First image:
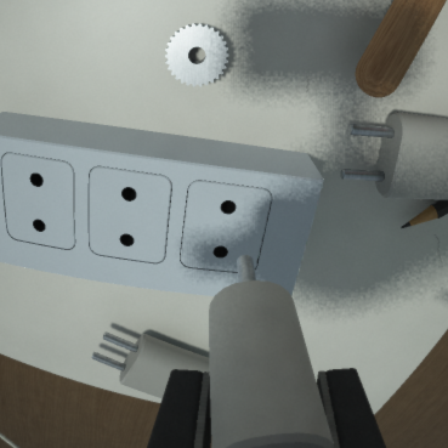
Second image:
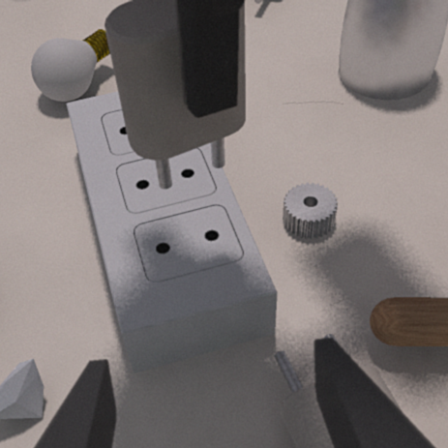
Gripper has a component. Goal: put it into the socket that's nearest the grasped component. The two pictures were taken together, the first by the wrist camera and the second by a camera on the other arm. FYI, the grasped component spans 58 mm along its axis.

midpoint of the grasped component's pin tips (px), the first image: (245, 288)
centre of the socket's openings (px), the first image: (224, 230)
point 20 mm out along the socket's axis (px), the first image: (226, 262)
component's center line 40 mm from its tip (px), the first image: (261, 407)
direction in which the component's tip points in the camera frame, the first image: [-0.10, -0.35, 0.93]
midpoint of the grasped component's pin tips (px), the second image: (192, 175)
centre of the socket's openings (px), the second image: (187, 241)
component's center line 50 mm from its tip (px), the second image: (177, 36)
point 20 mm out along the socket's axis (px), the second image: (182, 205)
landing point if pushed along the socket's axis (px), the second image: (200, 247)
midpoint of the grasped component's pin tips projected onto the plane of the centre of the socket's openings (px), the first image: (237, 222)

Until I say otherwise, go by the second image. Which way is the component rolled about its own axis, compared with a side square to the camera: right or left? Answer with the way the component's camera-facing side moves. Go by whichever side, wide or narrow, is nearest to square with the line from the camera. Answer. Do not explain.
right

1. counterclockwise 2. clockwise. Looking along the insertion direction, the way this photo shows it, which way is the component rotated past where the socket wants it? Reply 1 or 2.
1

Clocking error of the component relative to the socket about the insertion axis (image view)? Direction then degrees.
CCW 10 deg

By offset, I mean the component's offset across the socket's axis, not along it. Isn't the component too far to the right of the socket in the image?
Yes

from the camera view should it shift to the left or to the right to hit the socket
to the left

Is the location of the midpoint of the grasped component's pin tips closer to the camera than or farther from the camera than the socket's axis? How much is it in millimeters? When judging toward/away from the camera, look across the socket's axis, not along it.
closer, 3.3 mm

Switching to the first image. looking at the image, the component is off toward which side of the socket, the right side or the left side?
the right side

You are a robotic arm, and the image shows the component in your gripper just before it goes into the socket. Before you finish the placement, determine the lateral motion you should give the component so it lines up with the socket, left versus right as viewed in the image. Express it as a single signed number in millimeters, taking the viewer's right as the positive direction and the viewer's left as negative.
-4.8 mm

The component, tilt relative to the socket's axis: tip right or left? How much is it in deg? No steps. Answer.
0°
